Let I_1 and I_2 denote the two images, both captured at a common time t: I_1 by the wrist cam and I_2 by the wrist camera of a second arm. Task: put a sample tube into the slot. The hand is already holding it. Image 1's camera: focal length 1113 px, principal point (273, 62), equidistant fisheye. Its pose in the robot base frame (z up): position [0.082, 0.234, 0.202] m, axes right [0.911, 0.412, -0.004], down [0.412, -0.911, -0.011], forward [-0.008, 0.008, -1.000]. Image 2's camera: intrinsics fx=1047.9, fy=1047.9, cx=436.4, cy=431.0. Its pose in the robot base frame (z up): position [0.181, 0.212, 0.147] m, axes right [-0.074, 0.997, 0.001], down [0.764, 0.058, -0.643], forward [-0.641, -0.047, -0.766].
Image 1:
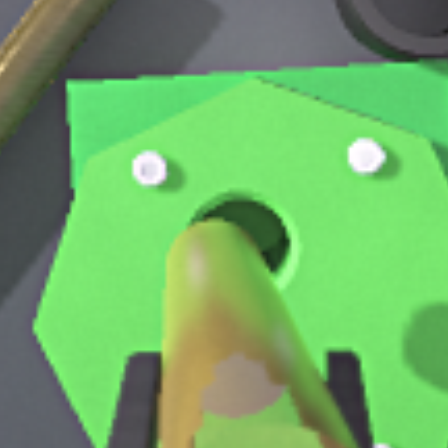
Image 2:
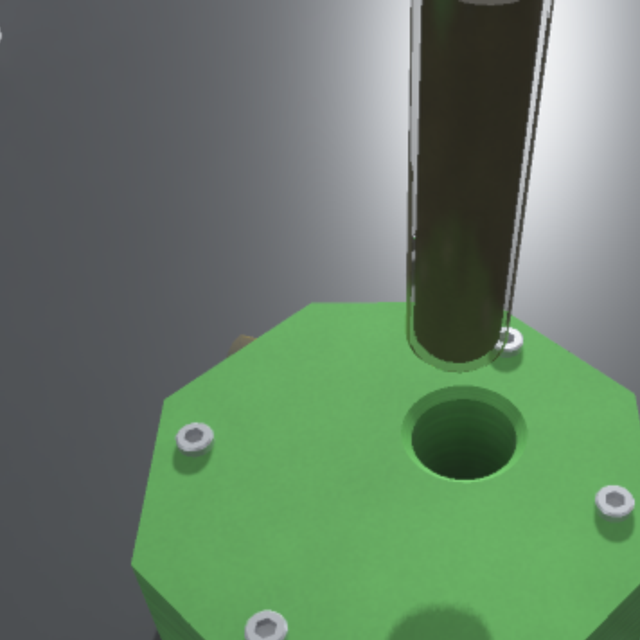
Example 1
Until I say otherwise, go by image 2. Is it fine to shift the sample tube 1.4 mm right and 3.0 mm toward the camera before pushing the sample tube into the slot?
Not yet. Swing the sample tube's back end 2° left and 5° away from the camera, pivoting on its tip. Then make that move, and push it straight in.
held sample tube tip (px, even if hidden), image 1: (214, 267)
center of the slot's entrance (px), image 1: (241, 248)
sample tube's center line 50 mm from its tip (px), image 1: (233, 358)
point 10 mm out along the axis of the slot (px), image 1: (239, 259)
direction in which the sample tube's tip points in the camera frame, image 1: [-0.09, 0.01, 1.00]
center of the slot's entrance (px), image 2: (464, 432)
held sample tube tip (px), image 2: (456, 336)
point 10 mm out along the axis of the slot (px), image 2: (465, 382)
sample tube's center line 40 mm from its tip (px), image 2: (476, 70)
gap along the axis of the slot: 15.5 mm
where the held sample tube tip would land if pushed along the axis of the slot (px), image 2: (454, 415)
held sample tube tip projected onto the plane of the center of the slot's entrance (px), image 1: (219, 249)
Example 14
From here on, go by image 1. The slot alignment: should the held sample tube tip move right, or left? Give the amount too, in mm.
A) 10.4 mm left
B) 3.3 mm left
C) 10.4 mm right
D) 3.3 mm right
D
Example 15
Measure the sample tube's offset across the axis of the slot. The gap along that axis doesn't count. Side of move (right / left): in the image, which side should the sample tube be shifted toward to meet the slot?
Right
